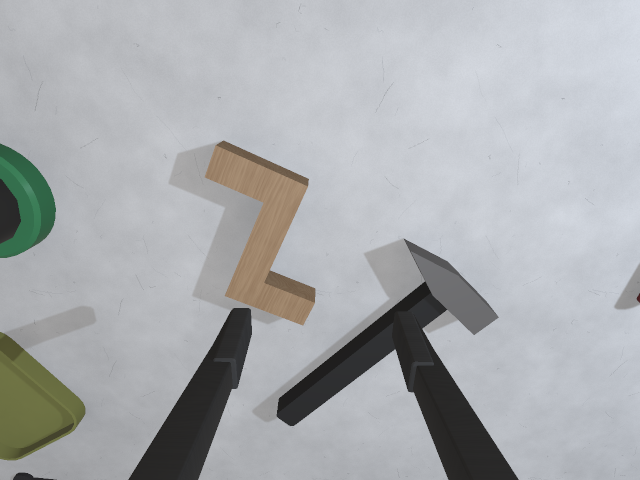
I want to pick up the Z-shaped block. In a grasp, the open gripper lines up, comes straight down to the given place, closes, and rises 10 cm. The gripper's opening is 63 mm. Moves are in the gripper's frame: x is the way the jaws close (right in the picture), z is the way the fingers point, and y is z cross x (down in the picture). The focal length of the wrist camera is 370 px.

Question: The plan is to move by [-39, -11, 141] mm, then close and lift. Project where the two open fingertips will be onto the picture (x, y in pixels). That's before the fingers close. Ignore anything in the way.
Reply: [231, 202] and [311, 204]

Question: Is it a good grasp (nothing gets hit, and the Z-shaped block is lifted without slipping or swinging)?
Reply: Yes.
